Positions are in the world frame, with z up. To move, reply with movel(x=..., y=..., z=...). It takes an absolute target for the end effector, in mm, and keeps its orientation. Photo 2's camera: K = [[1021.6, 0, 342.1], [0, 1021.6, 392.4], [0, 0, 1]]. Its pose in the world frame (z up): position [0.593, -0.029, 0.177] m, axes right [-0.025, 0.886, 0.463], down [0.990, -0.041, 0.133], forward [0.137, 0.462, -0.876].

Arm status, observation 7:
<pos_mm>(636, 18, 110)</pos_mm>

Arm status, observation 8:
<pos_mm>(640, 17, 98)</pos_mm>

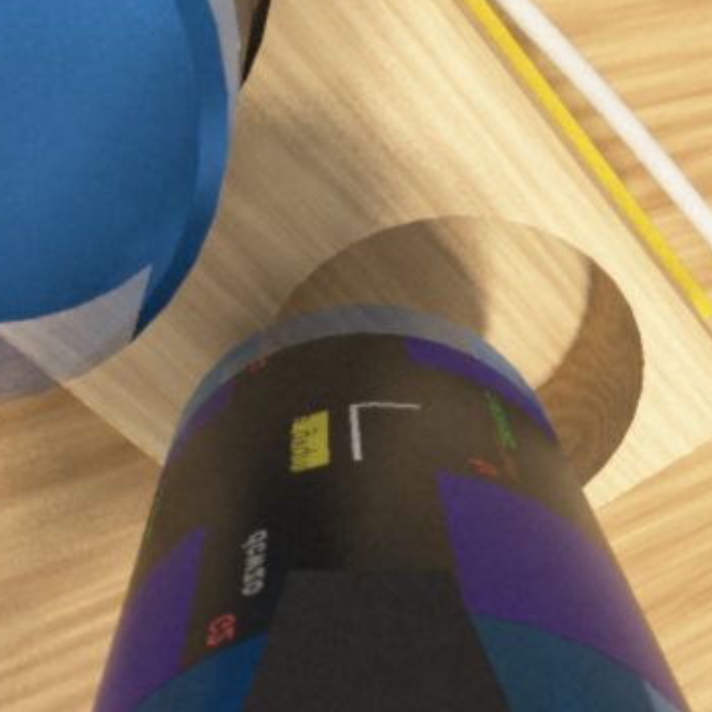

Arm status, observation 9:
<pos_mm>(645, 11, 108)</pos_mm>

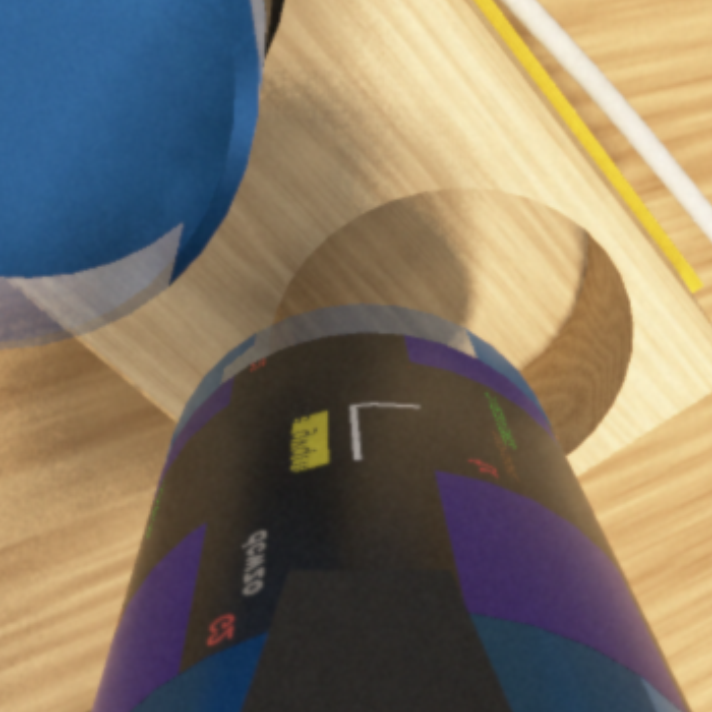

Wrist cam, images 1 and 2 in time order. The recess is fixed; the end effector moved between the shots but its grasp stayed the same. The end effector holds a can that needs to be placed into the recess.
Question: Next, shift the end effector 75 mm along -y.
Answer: movel(x=645, y=-64, z=108)
